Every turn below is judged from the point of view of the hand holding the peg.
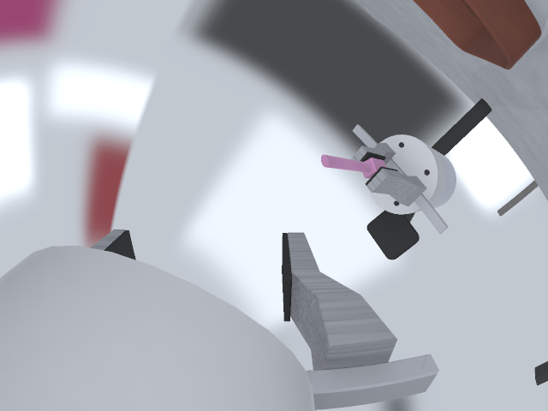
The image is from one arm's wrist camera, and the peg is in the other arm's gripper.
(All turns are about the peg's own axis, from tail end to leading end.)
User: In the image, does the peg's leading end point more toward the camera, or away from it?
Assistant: toward
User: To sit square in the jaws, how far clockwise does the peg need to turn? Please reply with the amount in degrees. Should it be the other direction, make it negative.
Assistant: +20
